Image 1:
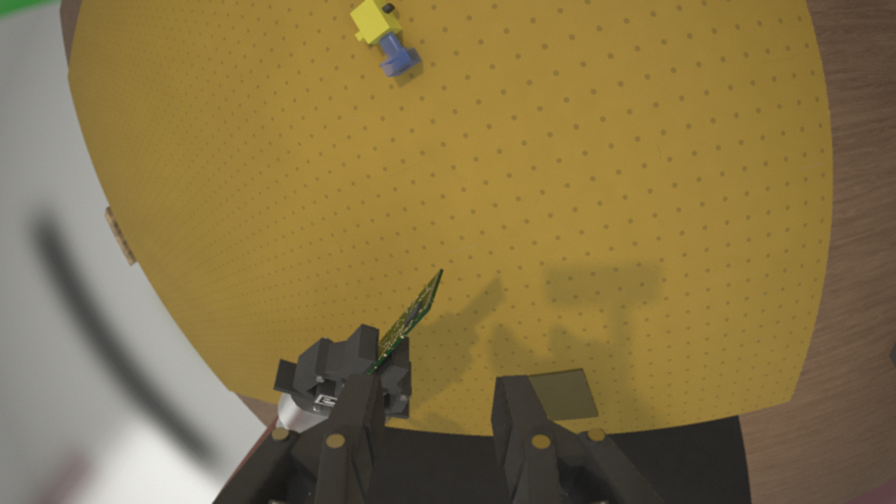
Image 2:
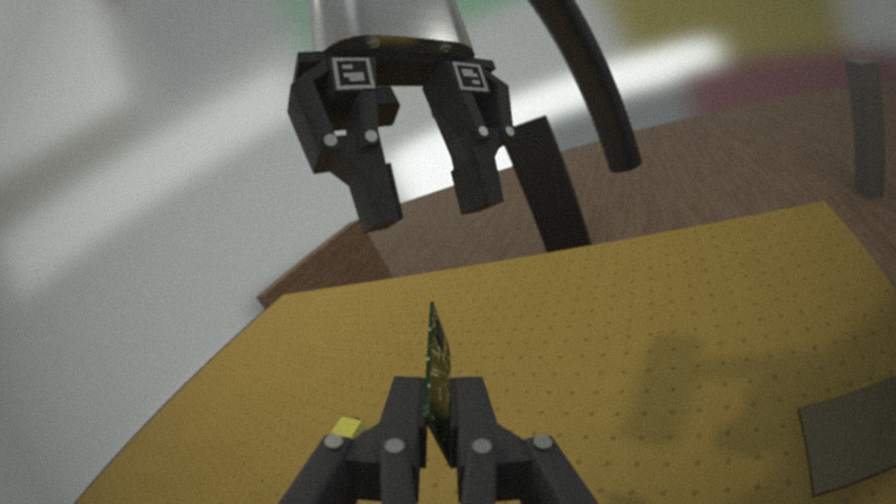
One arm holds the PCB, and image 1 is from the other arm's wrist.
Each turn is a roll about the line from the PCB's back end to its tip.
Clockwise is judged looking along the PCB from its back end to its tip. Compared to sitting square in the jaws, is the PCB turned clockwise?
no

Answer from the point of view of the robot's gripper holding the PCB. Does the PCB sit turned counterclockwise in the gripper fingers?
yes

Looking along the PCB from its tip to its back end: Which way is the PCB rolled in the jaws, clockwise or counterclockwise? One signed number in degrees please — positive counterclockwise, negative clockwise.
-17.4

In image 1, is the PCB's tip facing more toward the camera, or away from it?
toward

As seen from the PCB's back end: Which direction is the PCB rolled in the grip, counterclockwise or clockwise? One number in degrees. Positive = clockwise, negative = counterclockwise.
-17.4
